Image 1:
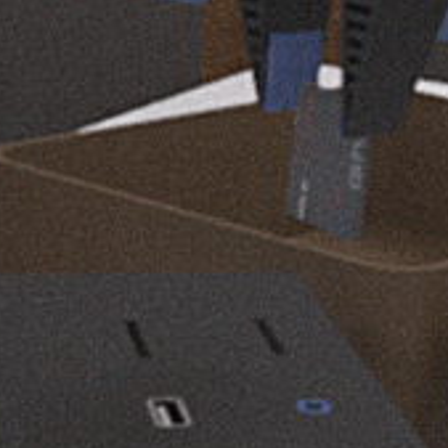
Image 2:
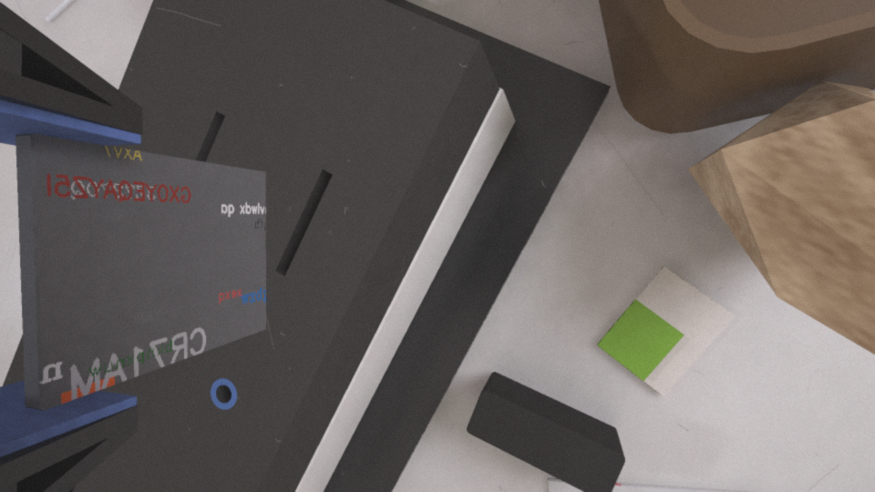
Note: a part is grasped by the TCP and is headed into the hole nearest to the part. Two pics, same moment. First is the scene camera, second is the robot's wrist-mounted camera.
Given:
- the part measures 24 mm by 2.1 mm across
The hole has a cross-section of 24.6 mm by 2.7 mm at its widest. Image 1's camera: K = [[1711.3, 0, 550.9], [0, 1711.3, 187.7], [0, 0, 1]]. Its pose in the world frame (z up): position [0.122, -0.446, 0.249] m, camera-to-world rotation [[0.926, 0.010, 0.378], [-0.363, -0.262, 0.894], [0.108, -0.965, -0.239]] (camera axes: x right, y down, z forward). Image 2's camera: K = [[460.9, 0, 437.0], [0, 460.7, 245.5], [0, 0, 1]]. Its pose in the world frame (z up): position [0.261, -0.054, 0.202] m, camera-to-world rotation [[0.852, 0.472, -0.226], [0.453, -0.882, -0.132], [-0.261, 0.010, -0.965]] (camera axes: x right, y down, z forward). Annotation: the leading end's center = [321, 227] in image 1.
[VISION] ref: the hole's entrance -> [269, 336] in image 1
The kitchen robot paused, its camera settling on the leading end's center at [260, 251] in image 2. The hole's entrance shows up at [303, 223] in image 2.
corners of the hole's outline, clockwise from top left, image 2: [322, 168], [332, 174], [284, 276], [275, 270]
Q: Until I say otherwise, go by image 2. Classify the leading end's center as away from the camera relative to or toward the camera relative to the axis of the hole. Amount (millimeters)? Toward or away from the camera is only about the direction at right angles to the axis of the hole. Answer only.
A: toward, 9 mm
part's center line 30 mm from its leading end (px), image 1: [335, 101]
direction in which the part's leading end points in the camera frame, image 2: [0.26, -0.05, 0.96]
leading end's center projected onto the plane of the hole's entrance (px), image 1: [313, 336]
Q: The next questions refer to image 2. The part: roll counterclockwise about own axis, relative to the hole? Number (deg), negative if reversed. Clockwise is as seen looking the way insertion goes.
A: 26
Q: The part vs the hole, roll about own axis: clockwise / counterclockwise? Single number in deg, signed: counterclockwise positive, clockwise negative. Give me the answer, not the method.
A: 26
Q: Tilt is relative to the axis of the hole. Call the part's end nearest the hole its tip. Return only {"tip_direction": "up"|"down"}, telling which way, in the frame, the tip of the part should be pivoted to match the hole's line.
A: {"tip_direction": "down"}
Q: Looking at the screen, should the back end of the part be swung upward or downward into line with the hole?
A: upward
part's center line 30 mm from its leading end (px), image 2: [52, 271]
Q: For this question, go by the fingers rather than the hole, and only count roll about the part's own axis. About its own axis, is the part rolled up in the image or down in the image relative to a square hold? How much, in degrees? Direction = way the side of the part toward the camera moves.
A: 0 deg
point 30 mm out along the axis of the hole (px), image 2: [195, 216]
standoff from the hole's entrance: 27 mm
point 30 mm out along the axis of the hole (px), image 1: [278, 212]
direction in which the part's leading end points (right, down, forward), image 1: [-0.14, 0.95, 0.26]
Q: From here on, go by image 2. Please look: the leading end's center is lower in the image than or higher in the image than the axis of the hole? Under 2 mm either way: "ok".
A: lower
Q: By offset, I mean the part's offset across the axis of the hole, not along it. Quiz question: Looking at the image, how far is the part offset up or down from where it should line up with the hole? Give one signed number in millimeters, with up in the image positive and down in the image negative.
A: -5 mm
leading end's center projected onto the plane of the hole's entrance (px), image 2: [341, 248]
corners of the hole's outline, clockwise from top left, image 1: [252, 318], [263, 318], [286, 354], [275, 354]
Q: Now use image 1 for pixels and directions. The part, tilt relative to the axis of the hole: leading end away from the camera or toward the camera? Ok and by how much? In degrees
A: away, 2 deg
